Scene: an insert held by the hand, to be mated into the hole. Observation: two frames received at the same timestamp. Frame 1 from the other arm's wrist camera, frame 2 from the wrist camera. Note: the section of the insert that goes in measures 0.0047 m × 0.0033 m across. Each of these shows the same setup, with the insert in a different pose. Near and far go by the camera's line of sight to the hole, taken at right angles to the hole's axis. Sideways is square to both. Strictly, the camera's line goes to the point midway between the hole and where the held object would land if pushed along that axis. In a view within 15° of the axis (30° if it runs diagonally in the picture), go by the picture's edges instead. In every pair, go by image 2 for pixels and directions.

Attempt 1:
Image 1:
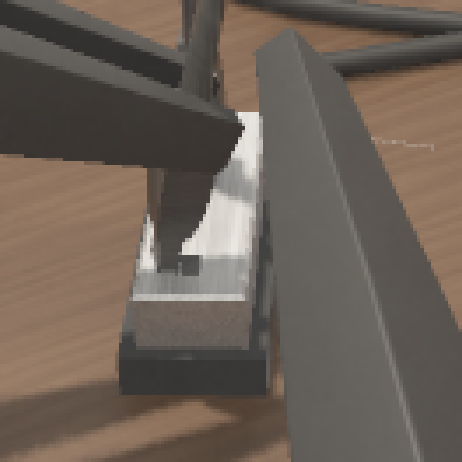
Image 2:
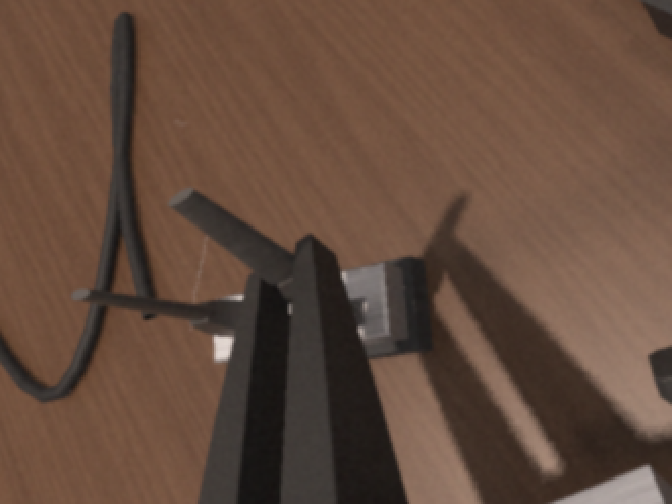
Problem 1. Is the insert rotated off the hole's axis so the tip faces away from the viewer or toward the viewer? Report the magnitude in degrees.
away, 0.5°
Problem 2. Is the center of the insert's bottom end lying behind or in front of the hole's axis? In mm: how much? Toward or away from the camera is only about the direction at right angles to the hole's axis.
in front, 1 mm

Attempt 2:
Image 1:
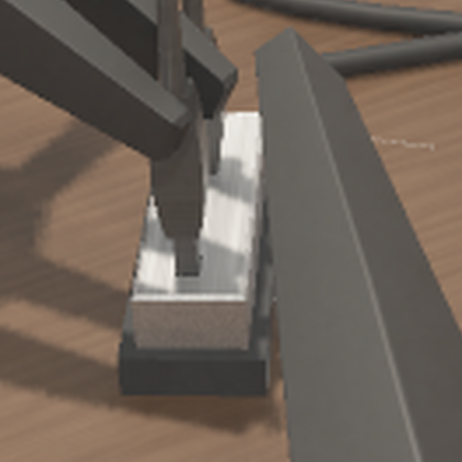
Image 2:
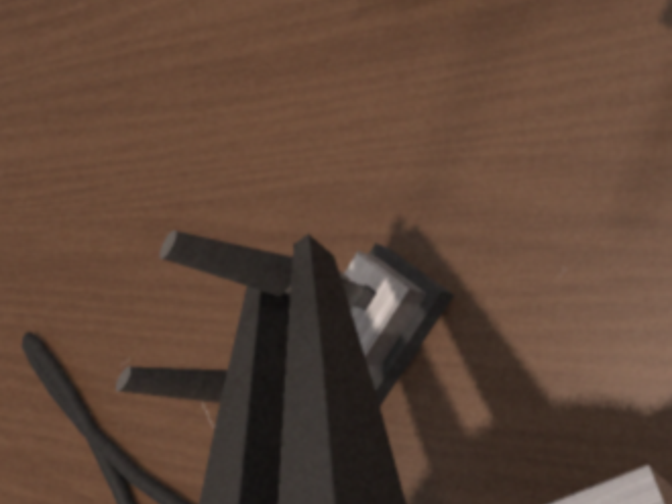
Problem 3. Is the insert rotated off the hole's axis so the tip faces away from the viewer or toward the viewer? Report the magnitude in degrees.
0.0°
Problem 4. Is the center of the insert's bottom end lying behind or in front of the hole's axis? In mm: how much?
0 mm

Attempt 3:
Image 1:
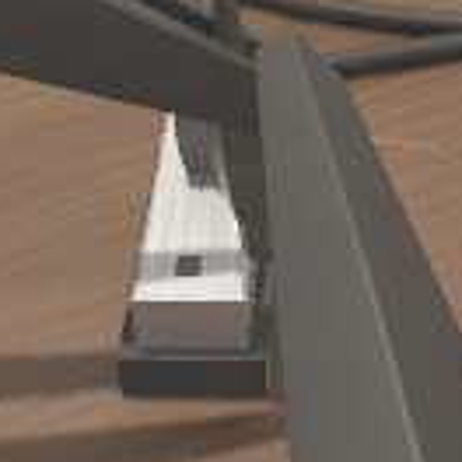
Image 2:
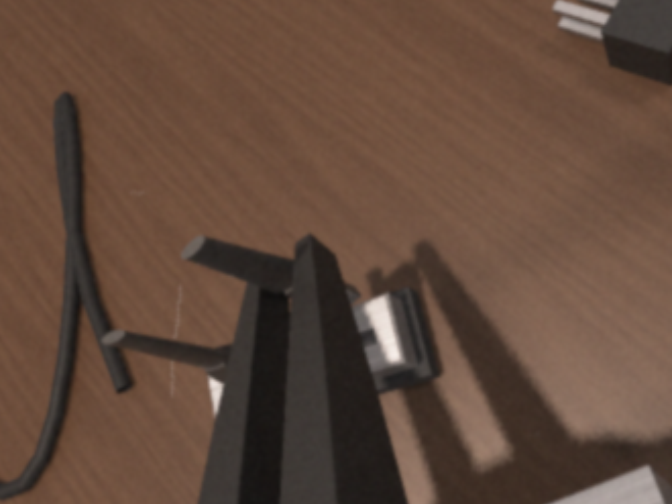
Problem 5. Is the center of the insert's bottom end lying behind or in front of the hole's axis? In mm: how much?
behind, 7 mm

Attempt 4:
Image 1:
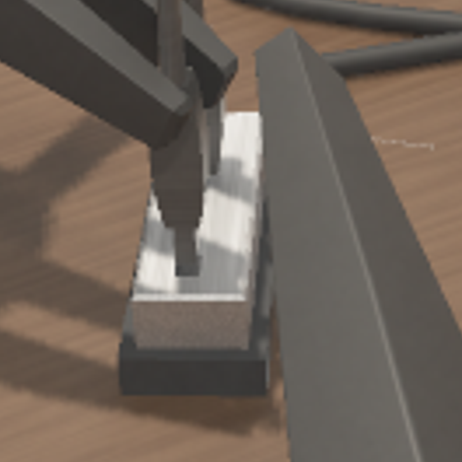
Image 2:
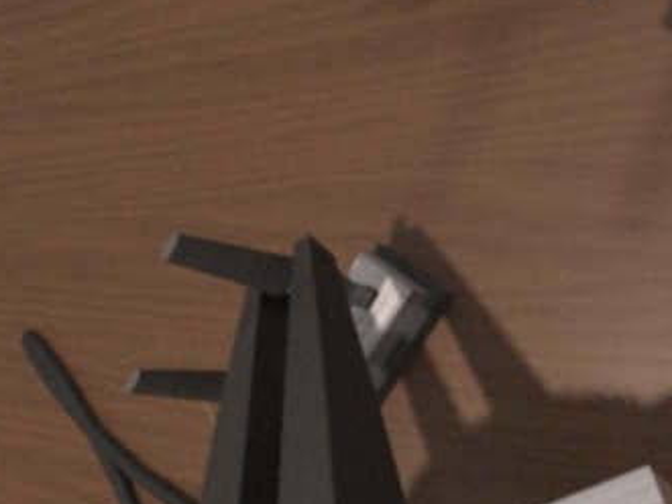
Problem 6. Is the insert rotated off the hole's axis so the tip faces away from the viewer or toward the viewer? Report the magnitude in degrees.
toward, 0.1°
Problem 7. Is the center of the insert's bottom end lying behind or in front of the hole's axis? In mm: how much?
0 mm

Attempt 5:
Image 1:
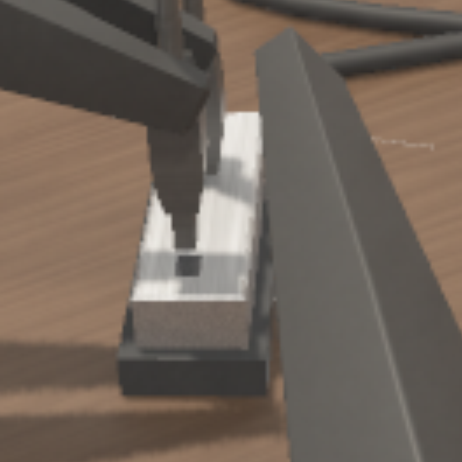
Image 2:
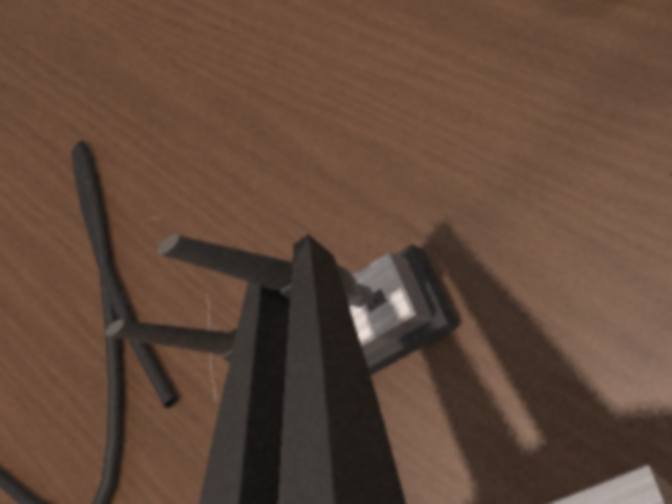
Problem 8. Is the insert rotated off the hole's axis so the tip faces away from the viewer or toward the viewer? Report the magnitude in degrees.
0.0°
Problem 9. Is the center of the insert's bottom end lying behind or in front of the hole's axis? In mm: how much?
0 mm
